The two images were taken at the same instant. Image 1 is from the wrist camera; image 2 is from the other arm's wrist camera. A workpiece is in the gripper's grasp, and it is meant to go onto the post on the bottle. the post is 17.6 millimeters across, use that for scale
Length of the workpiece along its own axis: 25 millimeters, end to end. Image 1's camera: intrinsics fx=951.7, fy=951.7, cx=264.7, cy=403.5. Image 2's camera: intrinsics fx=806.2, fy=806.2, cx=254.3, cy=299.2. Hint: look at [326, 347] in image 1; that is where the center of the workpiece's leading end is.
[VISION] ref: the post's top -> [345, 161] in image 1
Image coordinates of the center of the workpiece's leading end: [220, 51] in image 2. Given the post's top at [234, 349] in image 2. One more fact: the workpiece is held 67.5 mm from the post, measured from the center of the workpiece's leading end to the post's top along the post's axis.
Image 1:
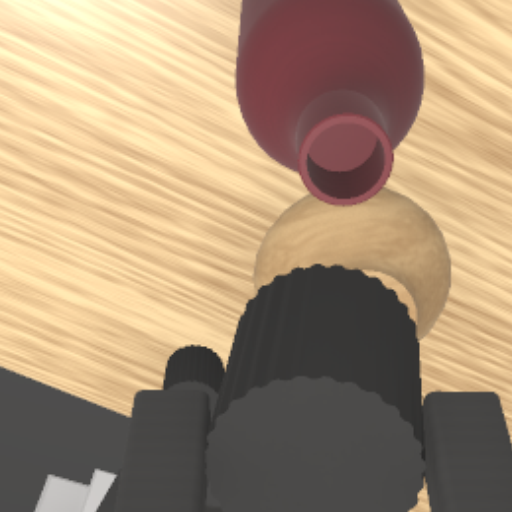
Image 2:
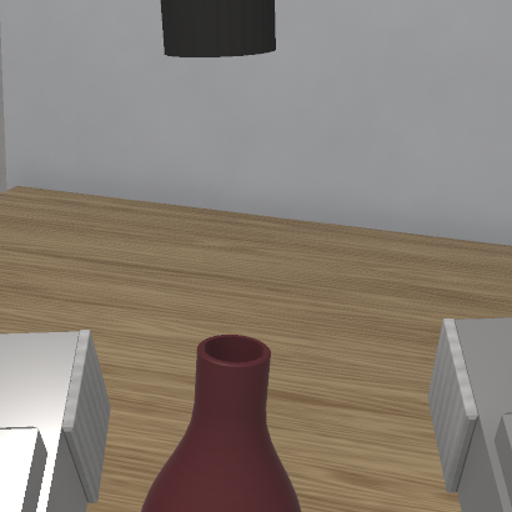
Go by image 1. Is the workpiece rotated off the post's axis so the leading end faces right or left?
right
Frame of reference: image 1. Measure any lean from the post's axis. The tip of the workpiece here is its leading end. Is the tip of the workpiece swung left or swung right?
It's swung right.
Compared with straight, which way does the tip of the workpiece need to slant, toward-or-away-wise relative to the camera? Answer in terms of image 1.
Toward the camera
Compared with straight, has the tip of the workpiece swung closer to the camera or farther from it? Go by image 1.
farther
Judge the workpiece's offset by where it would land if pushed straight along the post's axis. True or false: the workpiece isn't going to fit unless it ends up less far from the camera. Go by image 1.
False
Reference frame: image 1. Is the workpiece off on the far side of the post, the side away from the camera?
No
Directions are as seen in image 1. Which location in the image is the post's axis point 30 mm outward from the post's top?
[359, 228]
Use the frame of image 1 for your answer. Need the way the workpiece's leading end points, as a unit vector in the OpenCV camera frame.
[0.11, -0.55, 0.83]
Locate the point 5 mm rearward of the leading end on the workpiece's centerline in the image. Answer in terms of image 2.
[219, 26]
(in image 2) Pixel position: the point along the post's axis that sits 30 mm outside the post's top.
[242, 227]
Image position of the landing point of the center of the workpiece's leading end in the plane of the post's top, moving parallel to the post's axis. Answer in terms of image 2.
[203, 349]
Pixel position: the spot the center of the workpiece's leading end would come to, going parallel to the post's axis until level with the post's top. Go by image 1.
[306, 158]
